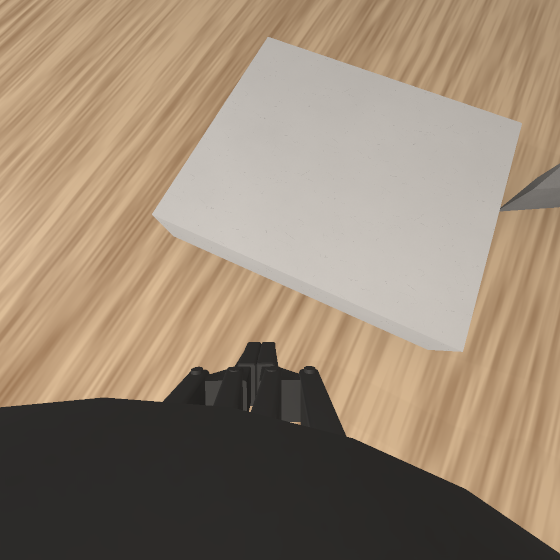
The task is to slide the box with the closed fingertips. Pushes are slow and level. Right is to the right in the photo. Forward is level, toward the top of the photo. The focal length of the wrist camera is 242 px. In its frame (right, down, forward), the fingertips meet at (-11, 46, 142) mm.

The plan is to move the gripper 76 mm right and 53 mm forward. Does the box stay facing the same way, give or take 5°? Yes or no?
No
